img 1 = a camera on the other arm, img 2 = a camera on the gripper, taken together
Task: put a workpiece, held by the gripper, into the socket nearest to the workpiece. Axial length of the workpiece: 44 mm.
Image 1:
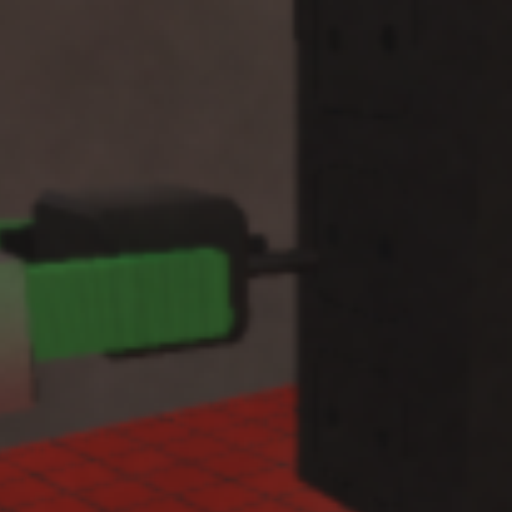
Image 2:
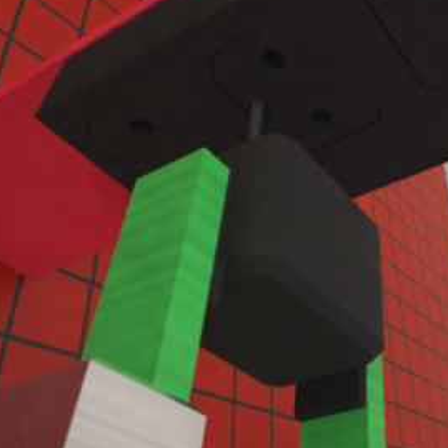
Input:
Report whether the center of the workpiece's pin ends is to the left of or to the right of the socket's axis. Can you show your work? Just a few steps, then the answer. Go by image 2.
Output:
Tip at [288, 137], socket at [298, 90]
Gap along the axis ≈ 15.3 mm
Pushed straight in, it lands at [293, 89]
Its miss has a component of 4.5 px left
Scale that way ≈ 4.55 px/mm
Offset = 4.5 / 4.55 = 1.0 mm
Answer: Left

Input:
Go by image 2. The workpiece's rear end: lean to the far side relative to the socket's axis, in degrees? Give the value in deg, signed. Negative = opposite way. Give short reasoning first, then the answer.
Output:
Tip at [288, 137]
30 mm back along its center line: [276, 261]
If it were straight, that would be at [273, 258]
The difference has a component of 2.3 px to the far side
At about 3.42 px/mm, that's 2.3 / 3.42 = 0.7 mm
Its rear end leans asin(0.7 / 30) = 1° that way, so its tip points to the near side
Answer: 1

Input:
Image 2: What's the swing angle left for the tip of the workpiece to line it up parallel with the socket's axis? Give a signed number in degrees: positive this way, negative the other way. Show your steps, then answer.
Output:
Tip at [288, 137]
30 mm back along its center line: [276, 261]
If it were straight, that would be at [273, 258]
The difference has a component of 3.0 px right
At about 5.9 px/mm, that's 3.0 / 5.9 = 0.5 mm
Its rear end leans asin(0.5 / 30) = 1° that way, so its tip points left
Answer: -1

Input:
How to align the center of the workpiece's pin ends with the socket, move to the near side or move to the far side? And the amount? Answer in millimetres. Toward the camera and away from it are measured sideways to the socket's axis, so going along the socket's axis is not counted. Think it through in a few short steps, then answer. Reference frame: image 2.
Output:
Image 2: tip at [288, 137], socket at [298, 90]
Image 1: tip at [288, 251], socket at [358, 242]
Let g be the gap along the axis, d the offset away from image 2's camera, and s the offset to the right in image 2
s ≈ -1.0 mm
In image 2 it looks 9.6 mm out along the axis: 0.64 g + 0.77 d = 9.6
In image 1 it looks 13.5 mm out along the axis: 0.85 g - 0.34 d - 0.41 s = 13.5
Solving: g = 15.3 mm, d = -0.2 mm
Answer: Far side, 0.2 mm
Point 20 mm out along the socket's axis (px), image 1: [268, 250]
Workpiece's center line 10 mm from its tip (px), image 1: [242, 256]
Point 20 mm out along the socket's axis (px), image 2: [291, 154]
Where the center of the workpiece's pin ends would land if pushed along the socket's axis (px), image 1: [356, 245]
